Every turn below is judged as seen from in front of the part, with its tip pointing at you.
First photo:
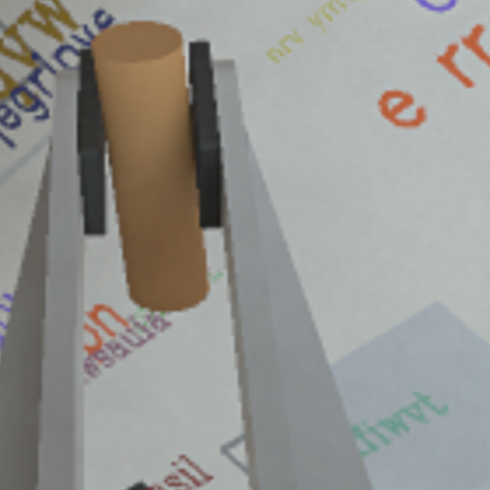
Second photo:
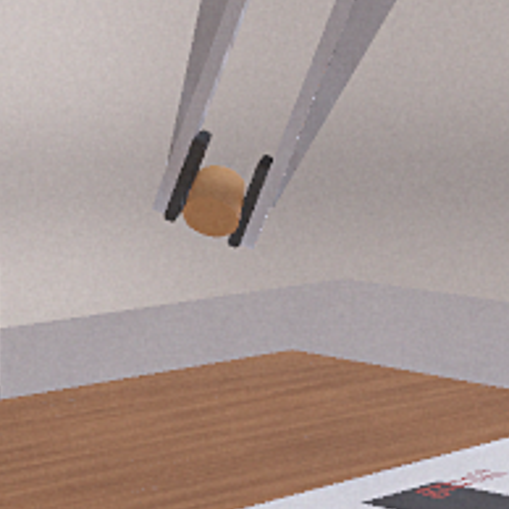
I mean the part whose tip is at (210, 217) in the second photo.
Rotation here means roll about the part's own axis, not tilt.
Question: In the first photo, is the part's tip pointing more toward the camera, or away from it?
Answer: away
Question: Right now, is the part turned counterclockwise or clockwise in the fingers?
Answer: counterclockwise
